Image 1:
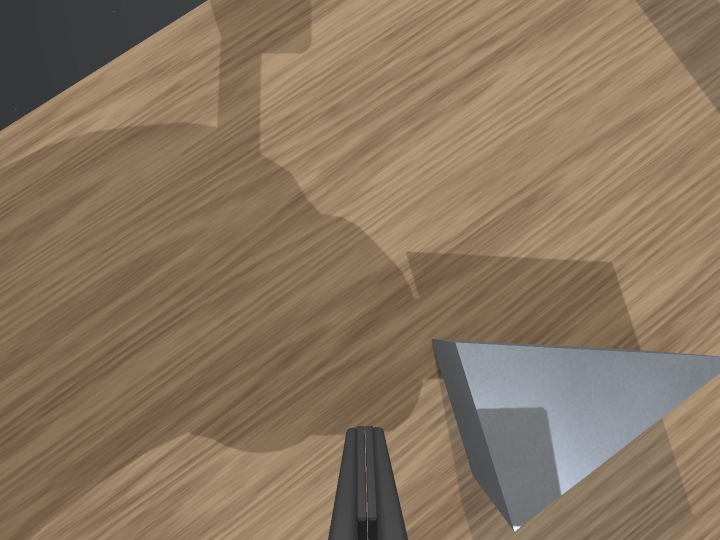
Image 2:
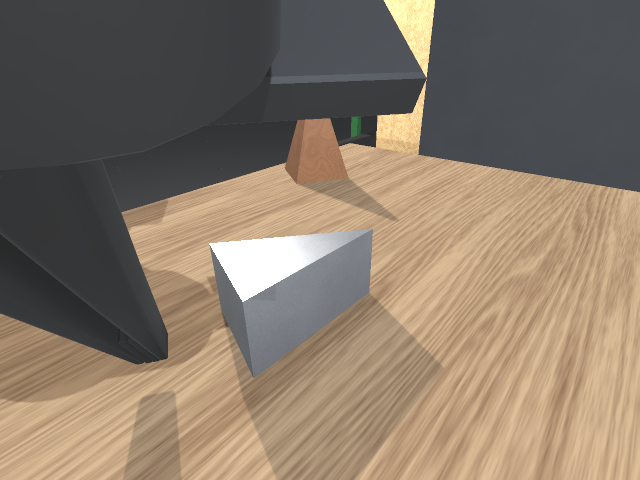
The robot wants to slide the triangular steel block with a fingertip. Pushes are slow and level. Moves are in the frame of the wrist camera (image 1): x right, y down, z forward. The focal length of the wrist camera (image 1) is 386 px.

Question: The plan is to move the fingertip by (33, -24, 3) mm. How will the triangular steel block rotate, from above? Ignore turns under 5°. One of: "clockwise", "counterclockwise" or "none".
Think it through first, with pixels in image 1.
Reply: The push goes from (365, 437) to (468, 357).
In image 1, it goes mostly right.
The center of mass is at (538, 395). Projected to the push's height, it's at (526, 391).
The push's line passes above the center of mass.
Pushing right, above the center of mass, turns it clockwise.
Answer: clockwise

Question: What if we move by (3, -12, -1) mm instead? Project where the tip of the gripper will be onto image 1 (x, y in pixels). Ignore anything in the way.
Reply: (375, 399)

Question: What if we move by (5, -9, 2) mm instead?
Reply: (379, 406)
